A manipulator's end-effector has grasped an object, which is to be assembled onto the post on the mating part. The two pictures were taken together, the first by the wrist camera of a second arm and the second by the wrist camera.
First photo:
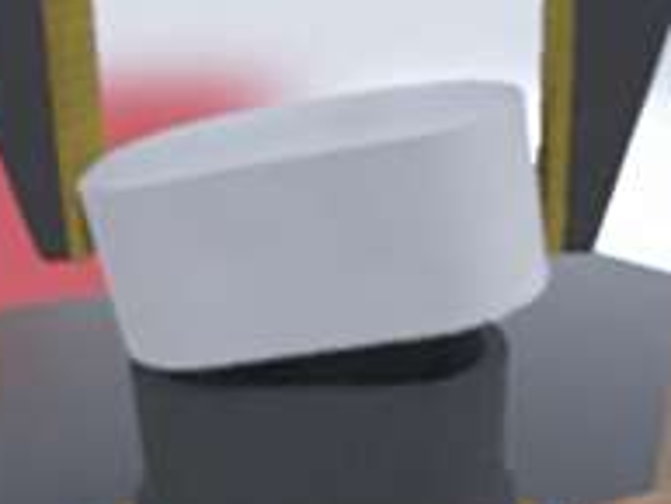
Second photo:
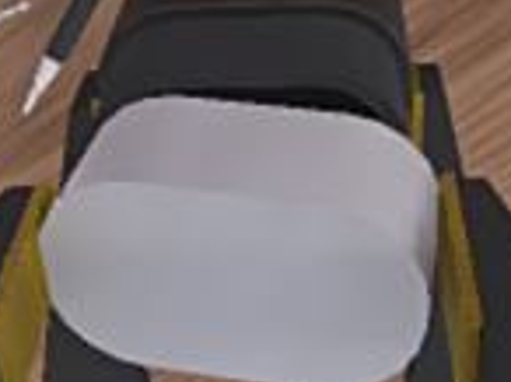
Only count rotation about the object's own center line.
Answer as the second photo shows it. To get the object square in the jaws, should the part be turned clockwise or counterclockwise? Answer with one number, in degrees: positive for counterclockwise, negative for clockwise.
3

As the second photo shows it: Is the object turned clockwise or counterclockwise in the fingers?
clockwise

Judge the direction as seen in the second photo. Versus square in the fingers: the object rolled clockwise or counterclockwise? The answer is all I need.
clockwise
